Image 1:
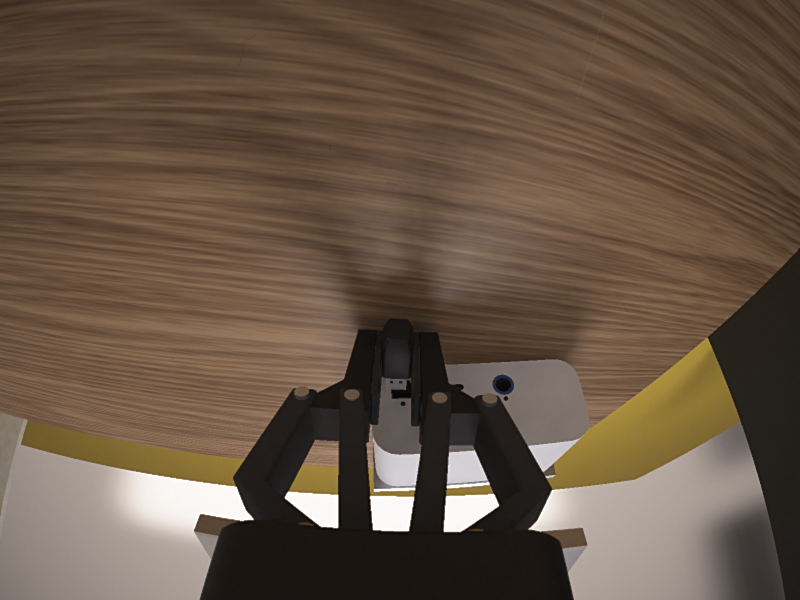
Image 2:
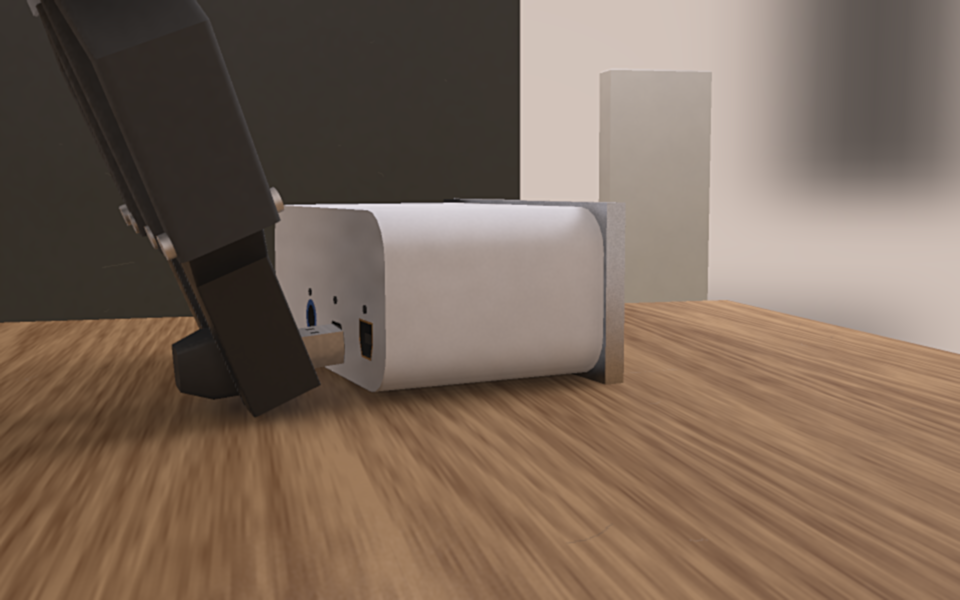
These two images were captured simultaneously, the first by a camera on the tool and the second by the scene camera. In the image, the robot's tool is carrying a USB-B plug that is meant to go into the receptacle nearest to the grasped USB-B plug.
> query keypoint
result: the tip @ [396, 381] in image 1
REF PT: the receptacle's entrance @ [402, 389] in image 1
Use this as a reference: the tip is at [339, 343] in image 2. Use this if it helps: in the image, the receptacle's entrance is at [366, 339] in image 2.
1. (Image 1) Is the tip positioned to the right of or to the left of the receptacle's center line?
left

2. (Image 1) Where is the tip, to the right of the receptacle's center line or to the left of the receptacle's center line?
left

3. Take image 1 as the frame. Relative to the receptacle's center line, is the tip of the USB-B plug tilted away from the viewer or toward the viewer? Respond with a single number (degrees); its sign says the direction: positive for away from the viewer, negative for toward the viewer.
-5

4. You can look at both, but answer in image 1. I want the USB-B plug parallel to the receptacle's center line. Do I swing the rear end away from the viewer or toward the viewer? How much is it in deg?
toward, 5 degrees
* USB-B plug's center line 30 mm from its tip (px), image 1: [398, 336]
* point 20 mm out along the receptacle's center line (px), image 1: [403, 365]
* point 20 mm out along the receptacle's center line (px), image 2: [275, 346]
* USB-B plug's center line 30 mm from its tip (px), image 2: [196, 365]
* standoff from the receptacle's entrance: 6.8 mm
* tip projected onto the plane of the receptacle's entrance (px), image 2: [370, 341]
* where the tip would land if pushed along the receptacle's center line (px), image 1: [395, 389]

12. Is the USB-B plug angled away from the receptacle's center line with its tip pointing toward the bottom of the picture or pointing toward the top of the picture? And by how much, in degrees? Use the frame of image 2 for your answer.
up, 4 degrees

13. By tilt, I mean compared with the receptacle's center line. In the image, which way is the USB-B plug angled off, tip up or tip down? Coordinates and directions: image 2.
Tip up

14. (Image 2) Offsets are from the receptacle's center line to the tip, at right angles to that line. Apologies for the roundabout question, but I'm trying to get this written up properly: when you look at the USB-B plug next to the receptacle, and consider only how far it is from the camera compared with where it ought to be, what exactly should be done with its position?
Move it farther from the camera

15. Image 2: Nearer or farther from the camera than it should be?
nearer
